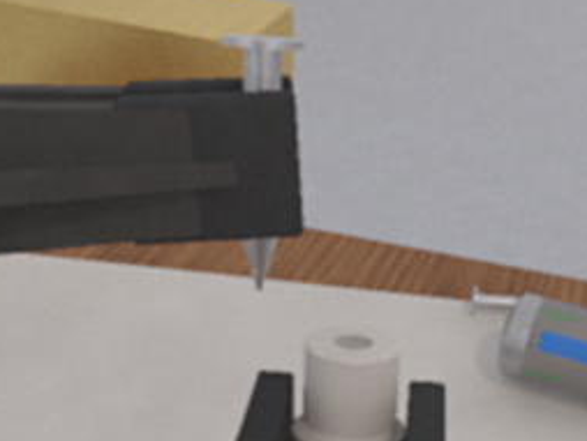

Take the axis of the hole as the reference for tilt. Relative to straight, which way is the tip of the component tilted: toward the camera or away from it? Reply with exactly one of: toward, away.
toward
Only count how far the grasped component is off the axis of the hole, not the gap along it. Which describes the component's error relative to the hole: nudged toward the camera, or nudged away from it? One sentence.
It's nudged toward the camera.
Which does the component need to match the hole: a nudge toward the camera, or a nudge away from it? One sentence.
It needs a nudge away from the camera.
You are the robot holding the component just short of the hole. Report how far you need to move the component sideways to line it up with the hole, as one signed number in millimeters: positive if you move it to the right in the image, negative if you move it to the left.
+13 mm
